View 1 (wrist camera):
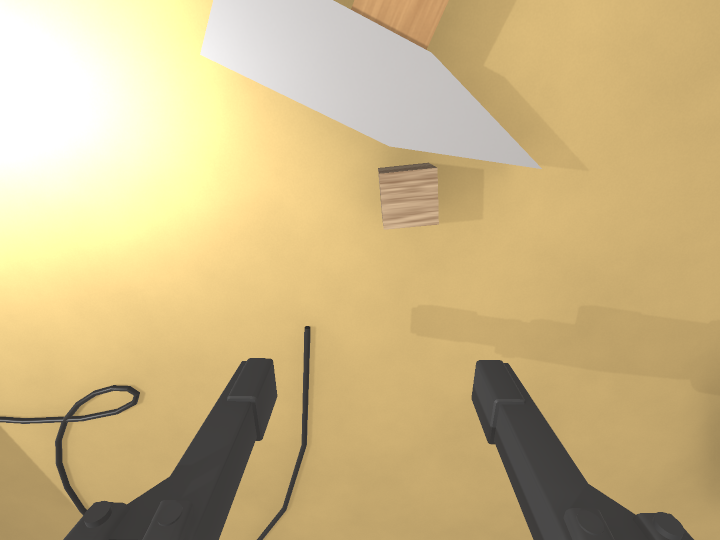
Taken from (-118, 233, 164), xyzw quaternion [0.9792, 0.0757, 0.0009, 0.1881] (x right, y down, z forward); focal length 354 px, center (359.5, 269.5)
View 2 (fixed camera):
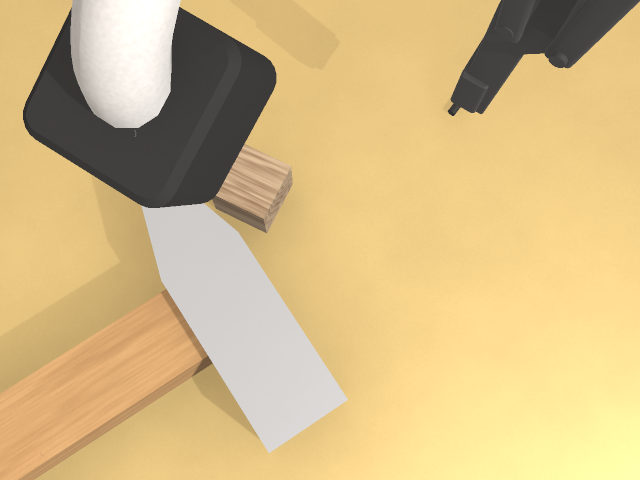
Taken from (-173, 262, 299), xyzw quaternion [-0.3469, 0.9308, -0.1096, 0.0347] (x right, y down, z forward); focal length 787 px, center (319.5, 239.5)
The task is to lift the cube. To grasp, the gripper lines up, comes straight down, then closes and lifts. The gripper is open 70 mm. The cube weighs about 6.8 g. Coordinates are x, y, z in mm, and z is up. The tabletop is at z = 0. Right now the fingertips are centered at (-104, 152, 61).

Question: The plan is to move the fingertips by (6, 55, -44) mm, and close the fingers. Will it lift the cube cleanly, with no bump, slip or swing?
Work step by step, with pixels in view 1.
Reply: Open fingertips: (323, 204) and (492, 203)
Their height above the table: 17 mm
Way in: clear.
The fingers overlap it by 5 mm from their tips.
Width at the pads: 23 mm
Once gripped, the pads press on it head-on.
Weight: about 6.8 g
Center of mass: (406, 194), 3 mm horizontally from the middle of where it's gripped
The pads can hold that.
Answer: Yes
